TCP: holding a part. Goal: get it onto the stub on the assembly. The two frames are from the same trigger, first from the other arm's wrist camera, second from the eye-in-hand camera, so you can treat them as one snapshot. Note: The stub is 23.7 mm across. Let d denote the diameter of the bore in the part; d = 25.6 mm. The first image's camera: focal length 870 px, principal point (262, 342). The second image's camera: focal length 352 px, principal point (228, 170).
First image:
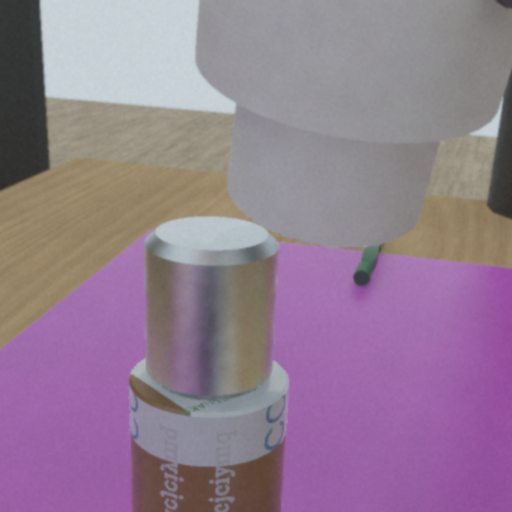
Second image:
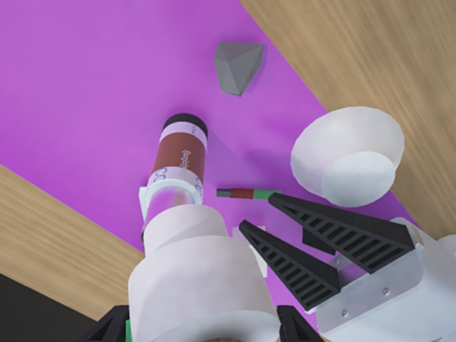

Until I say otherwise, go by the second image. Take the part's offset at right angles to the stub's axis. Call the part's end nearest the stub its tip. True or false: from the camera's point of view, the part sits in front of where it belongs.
True
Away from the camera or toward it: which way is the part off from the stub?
toward
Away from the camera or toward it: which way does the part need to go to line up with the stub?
away
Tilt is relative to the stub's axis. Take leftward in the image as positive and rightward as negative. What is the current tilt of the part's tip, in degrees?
15°
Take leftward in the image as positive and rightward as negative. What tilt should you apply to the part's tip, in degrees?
-15°
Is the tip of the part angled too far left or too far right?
Too far left
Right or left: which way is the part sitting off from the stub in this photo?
right
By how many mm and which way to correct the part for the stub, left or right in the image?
7.4 mm left
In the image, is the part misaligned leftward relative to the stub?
No
